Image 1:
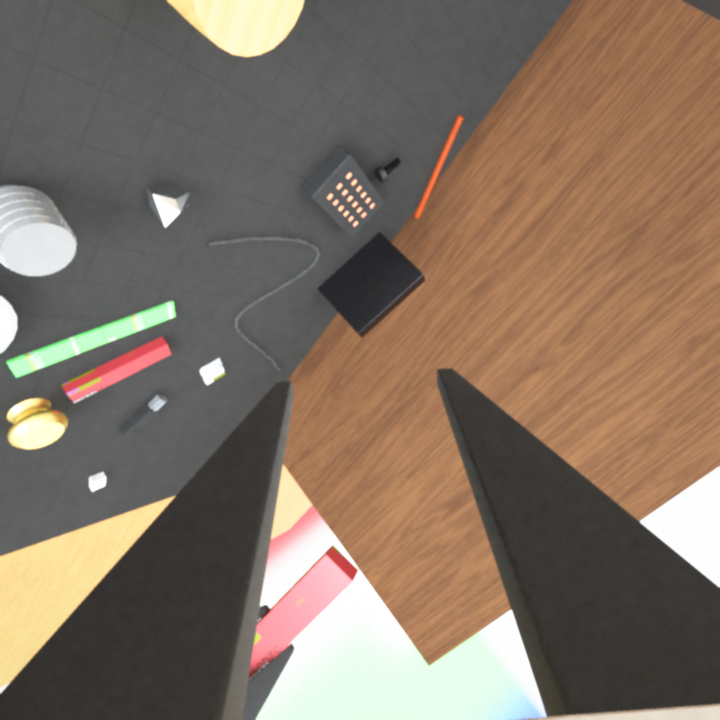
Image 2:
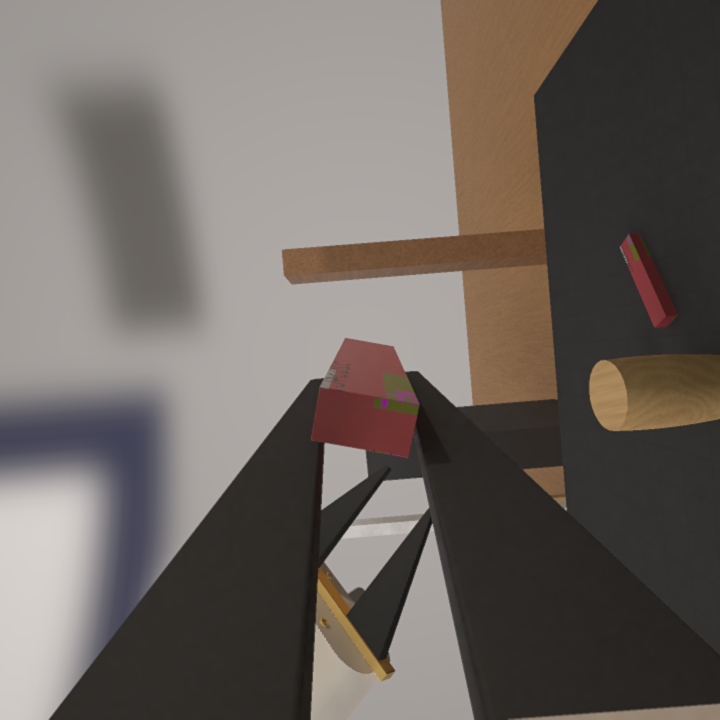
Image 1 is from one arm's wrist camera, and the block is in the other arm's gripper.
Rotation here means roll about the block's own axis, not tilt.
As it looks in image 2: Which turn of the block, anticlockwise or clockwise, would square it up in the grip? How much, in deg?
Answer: 15° anticlockwise

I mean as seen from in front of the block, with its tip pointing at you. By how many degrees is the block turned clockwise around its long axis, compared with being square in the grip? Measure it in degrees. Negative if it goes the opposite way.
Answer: -15

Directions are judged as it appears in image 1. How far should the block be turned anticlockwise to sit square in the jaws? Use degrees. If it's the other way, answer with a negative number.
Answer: -15
